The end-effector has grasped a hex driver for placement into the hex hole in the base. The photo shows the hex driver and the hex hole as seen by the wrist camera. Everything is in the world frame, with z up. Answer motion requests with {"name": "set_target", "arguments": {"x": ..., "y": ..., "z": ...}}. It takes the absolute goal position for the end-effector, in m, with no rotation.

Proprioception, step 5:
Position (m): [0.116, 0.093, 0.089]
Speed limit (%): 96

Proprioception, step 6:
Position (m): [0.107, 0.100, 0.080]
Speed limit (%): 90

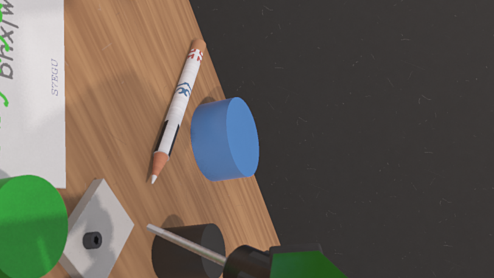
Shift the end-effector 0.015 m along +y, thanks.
{"name": "set_target", "arguments": {"x": 0.107, "y": 0.115, "z": 0.080}}
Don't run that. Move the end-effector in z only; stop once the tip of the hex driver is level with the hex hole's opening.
{"name": "set_target", "arguments": {"x": 0.107, "y": 0.100, "z": 0.052}}
